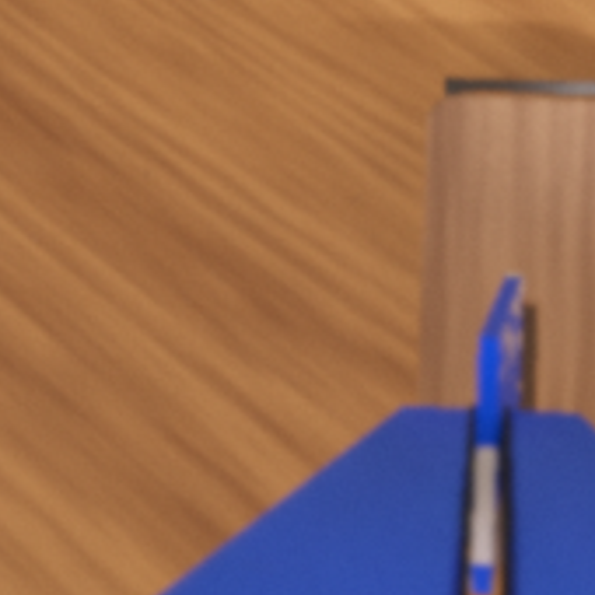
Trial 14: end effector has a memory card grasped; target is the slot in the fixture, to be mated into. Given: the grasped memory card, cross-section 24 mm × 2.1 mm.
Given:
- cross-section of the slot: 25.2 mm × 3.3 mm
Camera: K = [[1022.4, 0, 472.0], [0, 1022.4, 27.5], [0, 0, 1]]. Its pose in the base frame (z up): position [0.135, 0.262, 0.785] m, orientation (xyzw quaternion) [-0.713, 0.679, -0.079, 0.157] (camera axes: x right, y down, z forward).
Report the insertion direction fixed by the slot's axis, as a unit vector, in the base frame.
[0.29, 0.00, -0.96]
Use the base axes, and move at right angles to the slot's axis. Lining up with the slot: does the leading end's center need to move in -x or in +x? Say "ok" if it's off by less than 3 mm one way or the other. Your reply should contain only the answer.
-x
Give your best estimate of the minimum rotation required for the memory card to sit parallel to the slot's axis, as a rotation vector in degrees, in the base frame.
[0, 0, 0]
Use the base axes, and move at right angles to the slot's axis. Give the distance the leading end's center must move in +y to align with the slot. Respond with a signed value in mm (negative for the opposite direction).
0
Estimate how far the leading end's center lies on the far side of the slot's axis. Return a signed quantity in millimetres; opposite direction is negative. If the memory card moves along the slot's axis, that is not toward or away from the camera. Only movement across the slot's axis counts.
-11
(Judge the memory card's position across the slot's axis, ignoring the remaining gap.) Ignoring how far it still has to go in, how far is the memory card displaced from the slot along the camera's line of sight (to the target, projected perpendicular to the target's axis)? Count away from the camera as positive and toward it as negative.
-11 mm
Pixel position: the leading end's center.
[511, 369]
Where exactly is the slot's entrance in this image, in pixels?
[524, 388]
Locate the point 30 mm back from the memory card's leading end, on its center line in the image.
[487, 457]
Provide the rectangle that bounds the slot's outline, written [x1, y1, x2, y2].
[511, 305, 537, 472]
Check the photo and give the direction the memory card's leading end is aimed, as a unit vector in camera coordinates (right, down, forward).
[0.12, 0.05, 0.99]
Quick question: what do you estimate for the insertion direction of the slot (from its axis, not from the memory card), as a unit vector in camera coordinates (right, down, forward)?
[0.11, 0.05, 0.99]
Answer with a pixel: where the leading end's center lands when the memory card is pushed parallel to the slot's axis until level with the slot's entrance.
[526, 313]
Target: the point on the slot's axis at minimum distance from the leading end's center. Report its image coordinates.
[509, 462]
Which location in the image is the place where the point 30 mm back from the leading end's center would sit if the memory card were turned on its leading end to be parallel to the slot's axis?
[488, 458]
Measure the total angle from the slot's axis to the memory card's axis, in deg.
0 degrees
